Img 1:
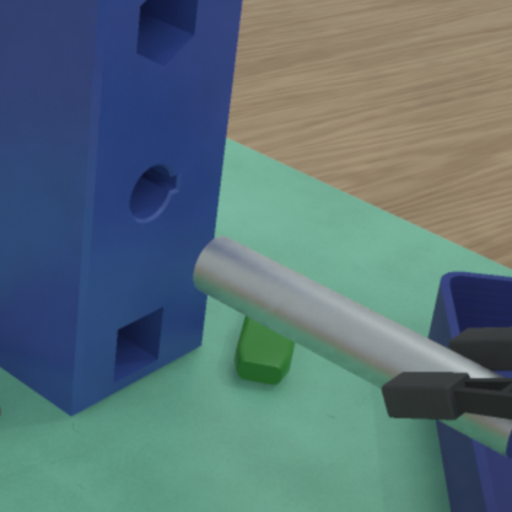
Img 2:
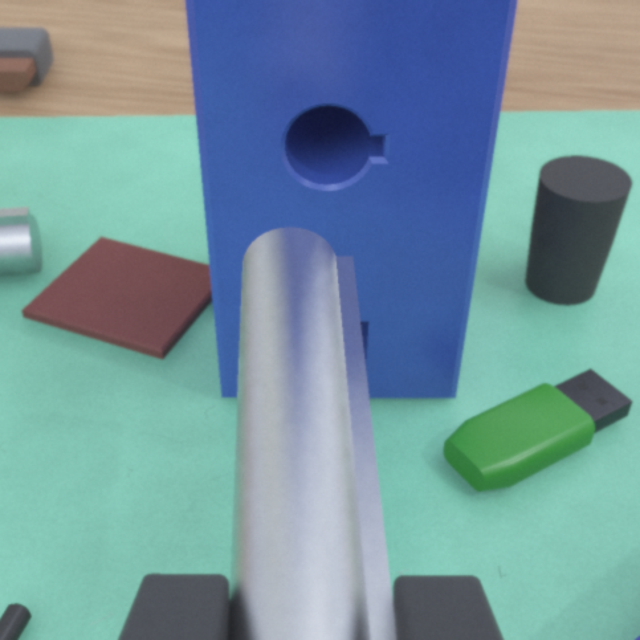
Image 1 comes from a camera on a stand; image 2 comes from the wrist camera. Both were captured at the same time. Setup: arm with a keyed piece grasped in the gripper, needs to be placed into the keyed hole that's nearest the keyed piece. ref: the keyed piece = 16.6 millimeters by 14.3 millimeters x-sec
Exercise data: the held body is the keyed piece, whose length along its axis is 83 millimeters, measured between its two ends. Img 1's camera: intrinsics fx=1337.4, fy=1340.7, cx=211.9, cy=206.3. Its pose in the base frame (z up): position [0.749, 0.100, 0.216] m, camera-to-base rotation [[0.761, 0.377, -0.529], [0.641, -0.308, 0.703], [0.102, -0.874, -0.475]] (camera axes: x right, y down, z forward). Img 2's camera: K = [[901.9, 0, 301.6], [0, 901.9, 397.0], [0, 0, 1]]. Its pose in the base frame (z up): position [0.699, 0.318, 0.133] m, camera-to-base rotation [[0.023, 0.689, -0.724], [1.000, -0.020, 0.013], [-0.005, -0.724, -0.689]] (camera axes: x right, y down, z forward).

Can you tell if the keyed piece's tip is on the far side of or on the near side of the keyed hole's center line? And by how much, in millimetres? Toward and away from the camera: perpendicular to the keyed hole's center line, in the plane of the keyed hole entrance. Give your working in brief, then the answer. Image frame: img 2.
Img 2: leading end at (289, 267), keyed hole at (328, 148)
Img 1: leading end at (213, 263), keyed hole at (152, 193)
Let g be the gap along the axis, d the offset away from img 2's camera, and s the offset to the right in img 2
s ≈ -5.9 mm
In img 2 it looks 17.1 mm out along the axis: 0.47 g + 0.88 d + 0.04 s = 17.1
In img 1 it looks 20.4 mm out along the axis: 0.81 g + 0.34 d + 0.48 s = 20.4
Solving: g = 26.3 mm, d = 5.6 mm
So: Far side, 5.6 mm

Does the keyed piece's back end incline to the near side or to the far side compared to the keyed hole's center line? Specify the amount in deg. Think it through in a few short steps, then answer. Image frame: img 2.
Leading end at (289, 267)
50 mm back along its center line: (296, 533)
If it were straight, that would be at (280, 533)
The difference has a component of 0.1 px to the far side
At about 5.64 px/mm, that's 0.1 / 5.64 = 0.0 mm
Its back end leans asin(0.0 / 50) = 0° that way
So: 0°

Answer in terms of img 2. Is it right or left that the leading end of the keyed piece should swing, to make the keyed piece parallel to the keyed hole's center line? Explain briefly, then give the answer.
Leading end at (289, 267)
50 mm back along its center line: (296, 533)
If it were straight, that would be at (280, 533)
The difference has a component of 16.2 px right
At about 9.09 px/mm, that's 16.2 / 9.09 = 1.8 mm
Its back end leans asin(1.8 / 50) = 2° that way, so its leading end points left
So: Right

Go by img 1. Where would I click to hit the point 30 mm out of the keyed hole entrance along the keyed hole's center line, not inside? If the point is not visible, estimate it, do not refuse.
(243, 242)

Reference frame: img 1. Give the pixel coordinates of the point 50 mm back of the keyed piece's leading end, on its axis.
(389, 355)

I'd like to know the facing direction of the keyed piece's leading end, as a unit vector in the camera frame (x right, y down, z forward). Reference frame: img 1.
[-0.76, -0.38, 0.53]

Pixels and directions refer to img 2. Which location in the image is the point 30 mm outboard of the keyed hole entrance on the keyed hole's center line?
(330, 251)

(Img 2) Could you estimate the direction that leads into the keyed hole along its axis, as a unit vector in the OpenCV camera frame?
[0.01, -0.69, 0.72]

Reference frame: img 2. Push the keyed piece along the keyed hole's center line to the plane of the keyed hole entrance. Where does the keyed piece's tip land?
(292, 177)

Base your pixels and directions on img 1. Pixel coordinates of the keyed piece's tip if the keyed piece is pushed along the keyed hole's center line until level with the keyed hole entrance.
(133, 219)

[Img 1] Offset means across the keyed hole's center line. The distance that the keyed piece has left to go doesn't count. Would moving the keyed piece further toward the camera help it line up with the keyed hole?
No

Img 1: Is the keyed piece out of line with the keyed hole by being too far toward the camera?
Yes

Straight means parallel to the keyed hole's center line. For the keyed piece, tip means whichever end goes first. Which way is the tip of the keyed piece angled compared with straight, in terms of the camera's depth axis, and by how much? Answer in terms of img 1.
Toward the camera, 2°
